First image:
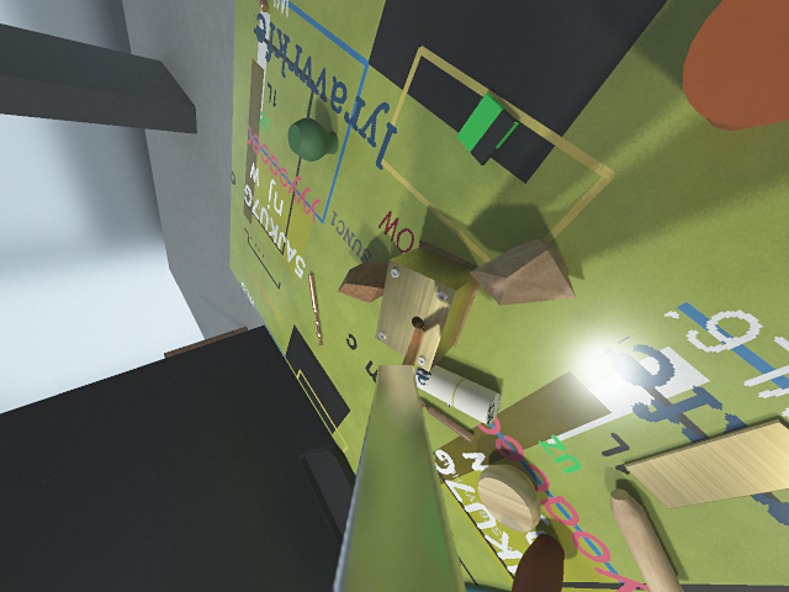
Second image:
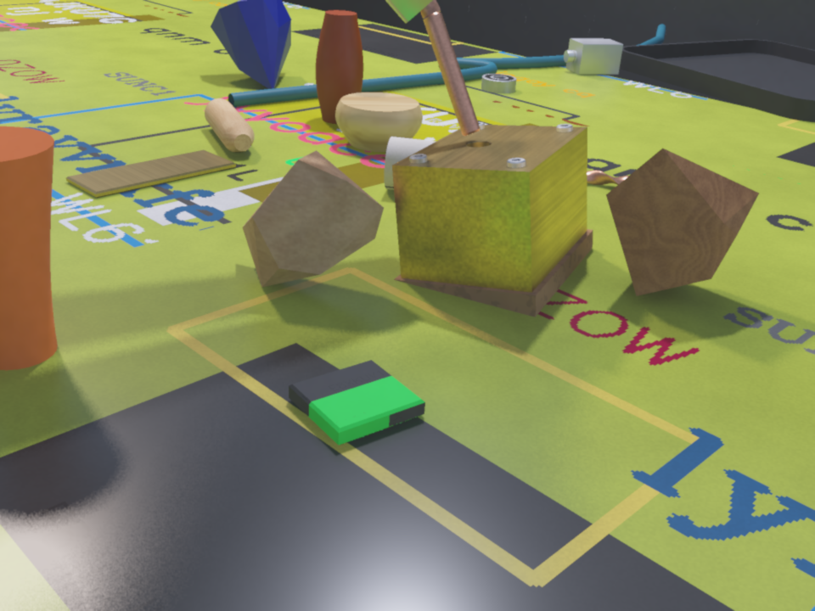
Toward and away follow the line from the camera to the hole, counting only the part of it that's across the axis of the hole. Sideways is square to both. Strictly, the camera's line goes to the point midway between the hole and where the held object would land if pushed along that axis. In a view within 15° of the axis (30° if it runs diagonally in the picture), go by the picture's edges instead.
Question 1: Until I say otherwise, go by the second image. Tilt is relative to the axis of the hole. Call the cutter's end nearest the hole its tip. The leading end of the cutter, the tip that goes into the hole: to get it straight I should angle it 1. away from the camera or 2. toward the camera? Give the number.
1

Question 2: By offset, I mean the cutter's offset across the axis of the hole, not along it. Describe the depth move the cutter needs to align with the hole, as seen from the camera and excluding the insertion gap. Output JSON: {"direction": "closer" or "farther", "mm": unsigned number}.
{"direction": "closer", "mm": 3.8}

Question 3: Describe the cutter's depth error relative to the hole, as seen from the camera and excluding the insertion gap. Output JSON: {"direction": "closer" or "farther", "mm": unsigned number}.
{"direction": "farther", "mm": 3.8}

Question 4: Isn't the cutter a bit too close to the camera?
No

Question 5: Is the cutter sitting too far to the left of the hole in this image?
Yes

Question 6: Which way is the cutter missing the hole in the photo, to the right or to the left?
It's missing it to the left.

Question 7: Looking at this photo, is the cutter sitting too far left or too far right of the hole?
It's sitting too far left.

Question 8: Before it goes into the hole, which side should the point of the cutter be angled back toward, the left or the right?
It should be angled back toward the left.

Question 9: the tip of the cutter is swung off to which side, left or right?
right
